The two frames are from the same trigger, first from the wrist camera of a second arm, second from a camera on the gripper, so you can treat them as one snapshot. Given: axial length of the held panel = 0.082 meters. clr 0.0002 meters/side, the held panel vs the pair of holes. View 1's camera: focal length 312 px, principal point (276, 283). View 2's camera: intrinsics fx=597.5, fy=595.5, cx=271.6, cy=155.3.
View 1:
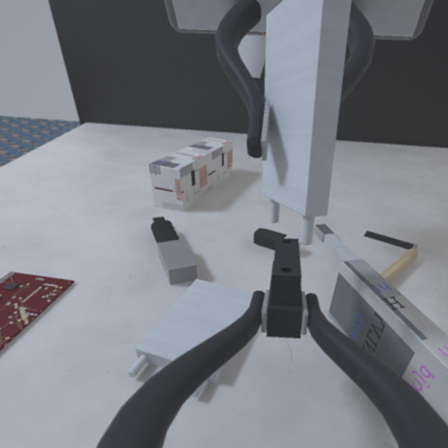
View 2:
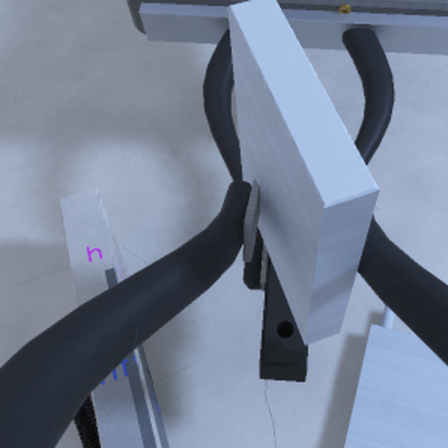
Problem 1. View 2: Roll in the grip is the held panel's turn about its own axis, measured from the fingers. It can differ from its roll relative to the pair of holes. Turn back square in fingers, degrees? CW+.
+24°
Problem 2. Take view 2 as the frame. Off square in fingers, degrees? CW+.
-24°
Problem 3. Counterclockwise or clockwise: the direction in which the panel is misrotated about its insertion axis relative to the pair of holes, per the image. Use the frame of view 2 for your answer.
counterclockwise
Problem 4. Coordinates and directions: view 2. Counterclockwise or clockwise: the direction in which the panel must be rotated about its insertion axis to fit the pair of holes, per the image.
clockwise
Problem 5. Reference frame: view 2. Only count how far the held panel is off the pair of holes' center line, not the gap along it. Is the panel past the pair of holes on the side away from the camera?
No
